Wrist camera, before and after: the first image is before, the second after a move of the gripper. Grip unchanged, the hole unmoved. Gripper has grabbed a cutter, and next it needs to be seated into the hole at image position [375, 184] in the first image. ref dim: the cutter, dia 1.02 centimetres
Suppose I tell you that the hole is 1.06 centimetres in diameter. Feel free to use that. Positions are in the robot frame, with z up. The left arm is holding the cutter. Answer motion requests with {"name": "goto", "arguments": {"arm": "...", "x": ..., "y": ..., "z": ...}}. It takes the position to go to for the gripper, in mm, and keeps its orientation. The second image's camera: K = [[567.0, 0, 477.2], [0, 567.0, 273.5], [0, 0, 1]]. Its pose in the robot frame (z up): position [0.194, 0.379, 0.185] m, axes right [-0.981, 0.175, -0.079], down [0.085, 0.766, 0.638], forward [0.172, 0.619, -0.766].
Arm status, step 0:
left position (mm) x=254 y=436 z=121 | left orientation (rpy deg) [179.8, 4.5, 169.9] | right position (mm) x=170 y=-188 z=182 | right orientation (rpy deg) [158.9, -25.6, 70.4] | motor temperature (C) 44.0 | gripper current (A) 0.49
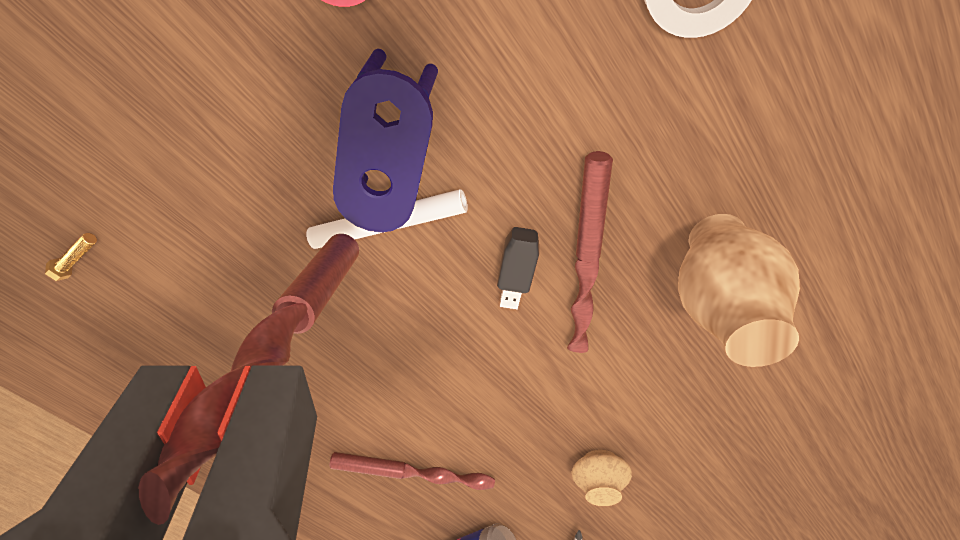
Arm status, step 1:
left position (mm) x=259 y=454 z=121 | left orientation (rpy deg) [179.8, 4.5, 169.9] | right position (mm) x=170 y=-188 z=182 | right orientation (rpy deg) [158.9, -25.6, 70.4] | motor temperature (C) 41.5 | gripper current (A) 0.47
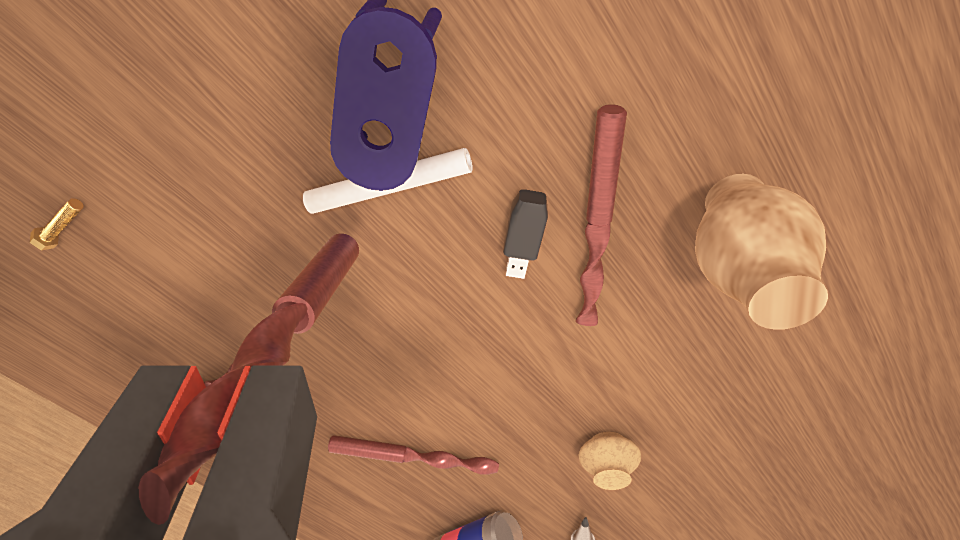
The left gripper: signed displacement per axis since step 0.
x=5 y=18 z=0

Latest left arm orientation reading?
[179.8, 4.5, 169.9]
